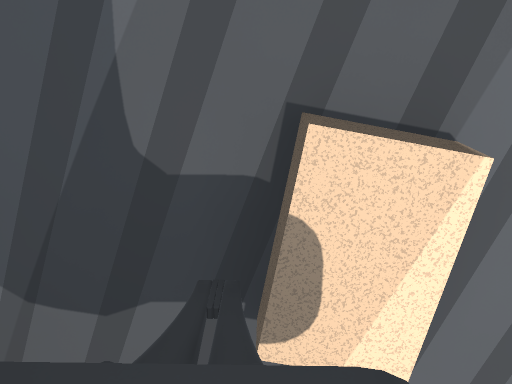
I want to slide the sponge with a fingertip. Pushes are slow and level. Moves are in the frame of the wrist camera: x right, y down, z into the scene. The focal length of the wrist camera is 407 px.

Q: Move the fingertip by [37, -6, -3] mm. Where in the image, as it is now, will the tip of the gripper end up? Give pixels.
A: [311, 270]

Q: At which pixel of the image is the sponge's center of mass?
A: [355, 251]

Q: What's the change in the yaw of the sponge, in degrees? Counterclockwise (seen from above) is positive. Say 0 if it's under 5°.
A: 0

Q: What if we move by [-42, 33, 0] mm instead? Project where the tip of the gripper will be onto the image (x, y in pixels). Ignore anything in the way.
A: [115, 364]

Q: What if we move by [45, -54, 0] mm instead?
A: [328, 151]
